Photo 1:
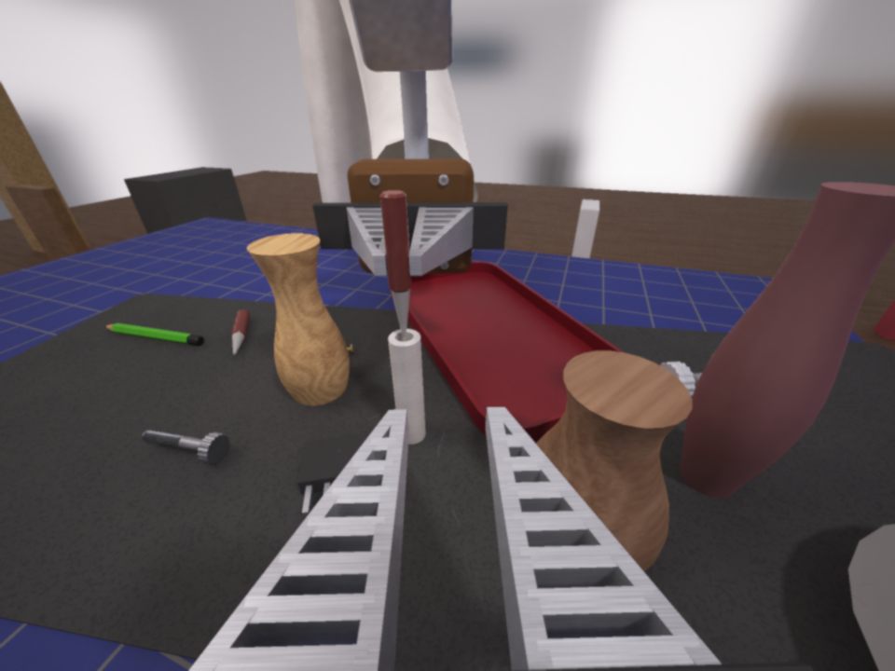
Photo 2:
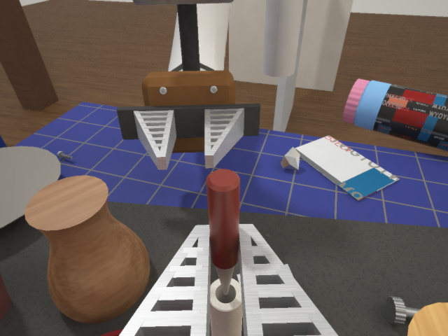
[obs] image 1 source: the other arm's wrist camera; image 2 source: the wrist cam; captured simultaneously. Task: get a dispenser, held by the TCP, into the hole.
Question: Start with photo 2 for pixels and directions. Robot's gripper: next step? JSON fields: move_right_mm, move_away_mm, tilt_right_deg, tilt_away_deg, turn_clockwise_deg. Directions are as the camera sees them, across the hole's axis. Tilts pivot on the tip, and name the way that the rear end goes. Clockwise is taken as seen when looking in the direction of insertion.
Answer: {"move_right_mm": 0.0, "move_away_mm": 0.2, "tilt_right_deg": 0, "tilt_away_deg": 0, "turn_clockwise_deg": 0}
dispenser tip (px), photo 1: x=404, y=336
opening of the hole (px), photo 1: x=404, y=336
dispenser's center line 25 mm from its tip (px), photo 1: x=400, y=285
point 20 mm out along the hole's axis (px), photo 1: x=401, y=296
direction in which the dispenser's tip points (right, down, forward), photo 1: [0.00, 0.85, 0.53]
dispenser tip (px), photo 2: x=225, y=293
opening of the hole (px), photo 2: x=225, y=293
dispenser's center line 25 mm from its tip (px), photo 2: x=224, y=256
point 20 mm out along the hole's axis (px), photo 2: x=225, y=264
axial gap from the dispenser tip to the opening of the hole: 0.2 mm
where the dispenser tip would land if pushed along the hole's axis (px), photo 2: x=225, y=293
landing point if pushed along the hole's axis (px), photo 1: x=404, y=336

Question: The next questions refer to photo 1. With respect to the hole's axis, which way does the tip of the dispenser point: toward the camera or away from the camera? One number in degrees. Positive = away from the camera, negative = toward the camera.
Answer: 0.0
